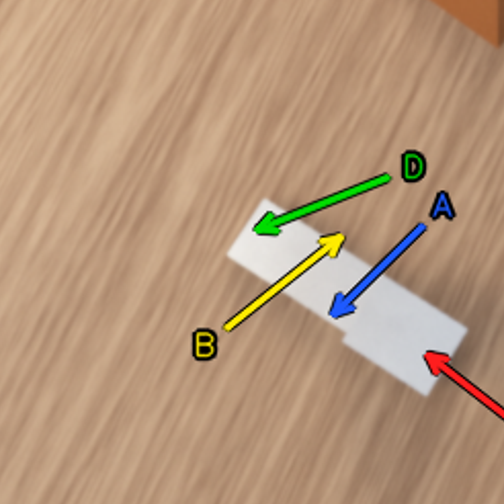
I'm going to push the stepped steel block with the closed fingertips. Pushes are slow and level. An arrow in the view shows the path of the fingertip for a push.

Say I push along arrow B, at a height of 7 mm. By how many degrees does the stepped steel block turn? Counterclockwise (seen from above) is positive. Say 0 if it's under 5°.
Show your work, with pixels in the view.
The push goes from (227, 327) to (339, 237).
In the view, it goes mostly right.
The center of mass is at (375, 311).
The push's line passes above the center of mass.
Pushing right, above the center of mass, turns it clockwise.
Answer: -46
